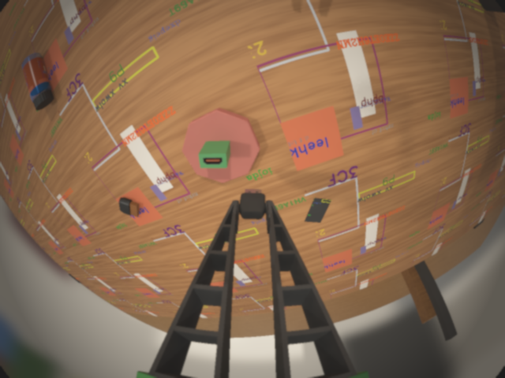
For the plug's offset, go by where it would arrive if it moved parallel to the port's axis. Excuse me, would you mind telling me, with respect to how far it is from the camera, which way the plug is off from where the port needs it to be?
Too far from the camera

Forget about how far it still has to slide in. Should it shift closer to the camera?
Yes

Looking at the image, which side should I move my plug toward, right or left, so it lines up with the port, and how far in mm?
Left, 37.1 mm

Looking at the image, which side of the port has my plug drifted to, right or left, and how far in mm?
Right, 37.1 mm

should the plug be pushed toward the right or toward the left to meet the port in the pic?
toward the left
